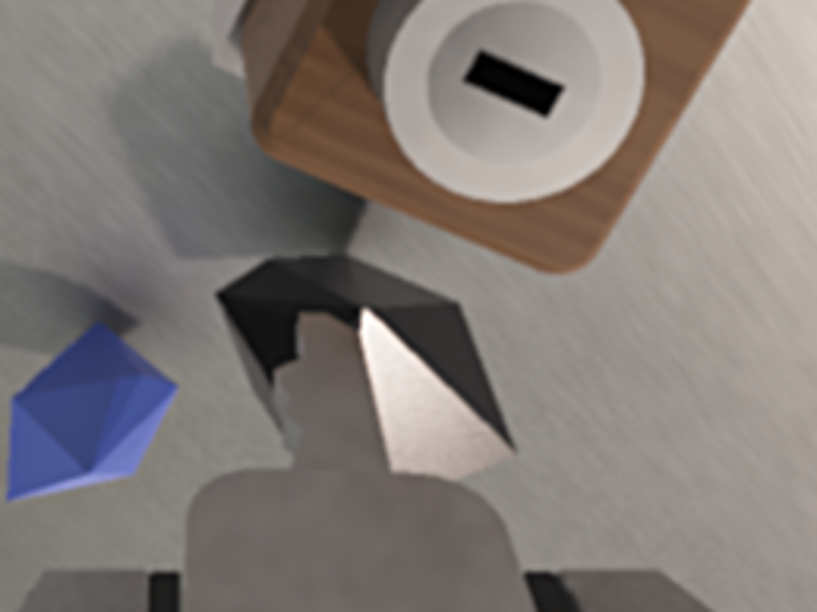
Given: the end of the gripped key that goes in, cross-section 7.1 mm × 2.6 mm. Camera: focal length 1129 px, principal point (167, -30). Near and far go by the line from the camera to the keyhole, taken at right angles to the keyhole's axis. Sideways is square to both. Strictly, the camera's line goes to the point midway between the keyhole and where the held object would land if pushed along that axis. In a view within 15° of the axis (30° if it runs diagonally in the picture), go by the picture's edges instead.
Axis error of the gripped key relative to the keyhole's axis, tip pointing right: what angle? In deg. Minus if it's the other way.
1
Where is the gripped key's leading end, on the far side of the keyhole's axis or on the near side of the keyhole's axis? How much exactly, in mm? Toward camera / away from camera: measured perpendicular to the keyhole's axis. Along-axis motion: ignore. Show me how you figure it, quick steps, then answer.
Tip at (312, 328), keyhole at (513, 83)
Gap along the axis ≈ 0.2 mm
Pushed straight in, it lands at (311, 326)
Its miss has a component of 157.5 px to the far side
Scale that way ≈ 11.6 px/mm
Offset = 157.5 / 11.6 = 13.6 mm
Final answer: Far side, 13.6 mm
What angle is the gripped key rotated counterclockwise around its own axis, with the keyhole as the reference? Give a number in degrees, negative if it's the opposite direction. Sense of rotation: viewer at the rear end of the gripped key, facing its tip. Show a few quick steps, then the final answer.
Across its tip, its midline runs from (298, 327) to (325, 328)
Matched to the keyhole, that would run from (300, 322) to (323, 333)
So it's rolled about 24° counterclockwise
Final answer: 24
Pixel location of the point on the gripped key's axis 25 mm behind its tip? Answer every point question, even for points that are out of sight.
(345, 553)
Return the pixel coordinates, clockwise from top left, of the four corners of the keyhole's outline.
(479, 48), (566, 86), (547, 119), (461, 81)
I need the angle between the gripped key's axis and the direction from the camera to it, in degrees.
31°
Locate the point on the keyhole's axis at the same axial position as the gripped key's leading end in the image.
(514, 84)
